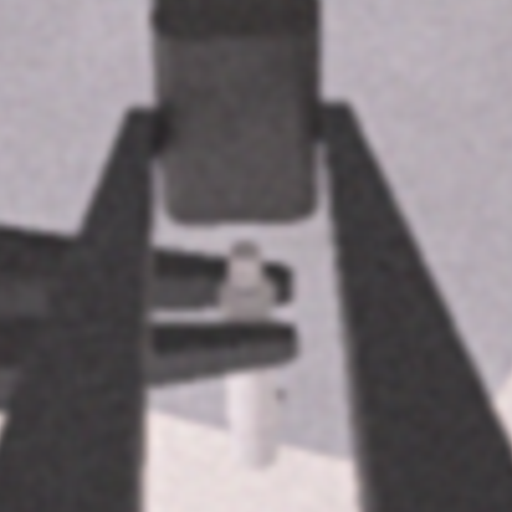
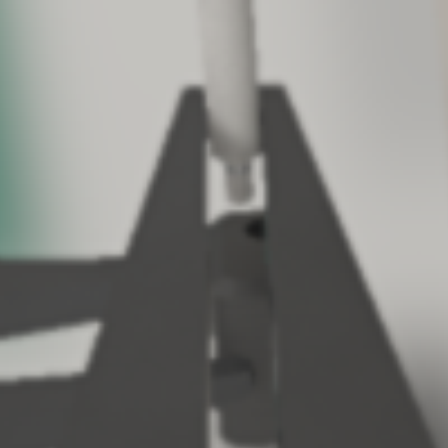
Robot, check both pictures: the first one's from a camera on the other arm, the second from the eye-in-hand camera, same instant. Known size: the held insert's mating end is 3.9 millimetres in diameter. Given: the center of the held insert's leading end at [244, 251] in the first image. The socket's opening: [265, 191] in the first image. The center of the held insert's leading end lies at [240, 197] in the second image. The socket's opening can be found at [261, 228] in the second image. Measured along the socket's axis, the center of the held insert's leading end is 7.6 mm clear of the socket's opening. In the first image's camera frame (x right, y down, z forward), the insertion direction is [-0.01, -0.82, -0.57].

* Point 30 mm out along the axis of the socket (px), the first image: [267, 347]
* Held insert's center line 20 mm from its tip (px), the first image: [250, 355]
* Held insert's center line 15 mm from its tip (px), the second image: [232, 100]
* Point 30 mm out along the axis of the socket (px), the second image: [255, 39]
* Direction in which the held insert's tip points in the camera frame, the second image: [0.07, 0.91, 0.40]
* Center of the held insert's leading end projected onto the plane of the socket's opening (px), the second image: [242, 242]
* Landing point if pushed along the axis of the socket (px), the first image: [243, 208]
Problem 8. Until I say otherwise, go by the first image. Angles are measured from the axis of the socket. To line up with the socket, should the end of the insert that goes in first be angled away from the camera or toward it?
toward
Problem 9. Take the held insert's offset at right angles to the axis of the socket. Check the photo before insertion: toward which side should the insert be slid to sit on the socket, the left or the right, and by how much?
The right, 3 mm
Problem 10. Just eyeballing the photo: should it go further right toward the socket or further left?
It should go further right.
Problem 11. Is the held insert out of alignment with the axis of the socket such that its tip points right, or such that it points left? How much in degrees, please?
1° left
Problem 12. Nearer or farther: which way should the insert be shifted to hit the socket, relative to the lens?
Farther
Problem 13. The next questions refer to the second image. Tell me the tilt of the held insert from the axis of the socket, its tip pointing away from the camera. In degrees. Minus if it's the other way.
-1
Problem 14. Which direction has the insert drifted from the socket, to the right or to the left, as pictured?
It has drifted to the left.
